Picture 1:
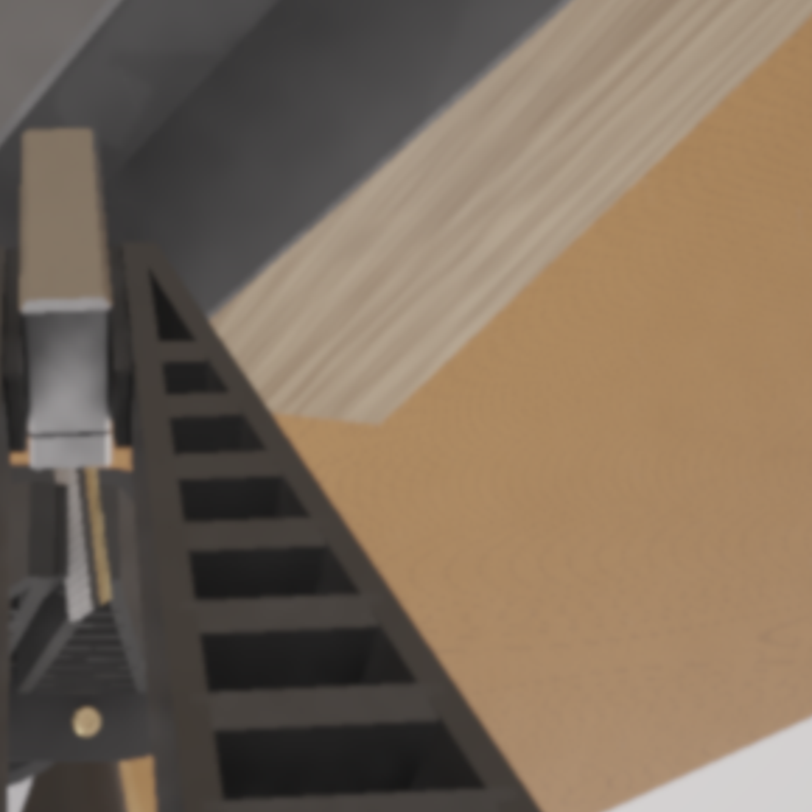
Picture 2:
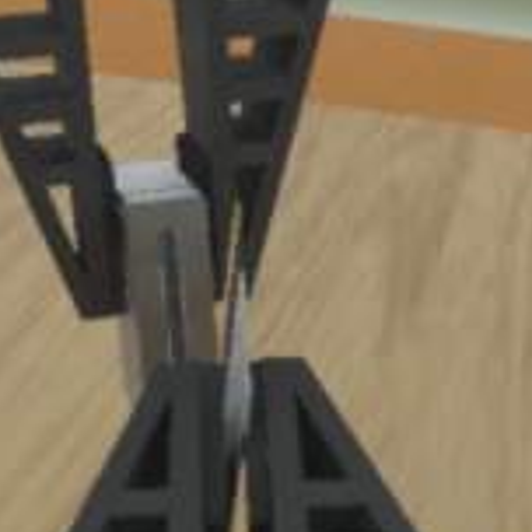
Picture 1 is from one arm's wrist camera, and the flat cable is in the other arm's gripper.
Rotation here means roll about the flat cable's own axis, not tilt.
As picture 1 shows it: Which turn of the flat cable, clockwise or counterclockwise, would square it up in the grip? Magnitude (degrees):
7° clockwise
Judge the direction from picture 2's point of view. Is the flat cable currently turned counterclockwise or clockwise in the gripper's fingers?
Clockwise
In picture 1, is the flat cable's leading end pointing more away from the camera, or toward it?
Toward
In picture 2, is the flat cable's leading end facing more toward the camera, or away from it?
Away
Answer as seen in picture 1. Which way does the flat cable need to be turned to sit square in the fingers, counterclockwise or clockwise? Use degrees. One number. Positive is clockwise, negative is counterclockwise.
7
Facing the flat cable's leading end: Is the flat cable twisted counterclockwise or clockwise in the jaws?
Counterclockwise
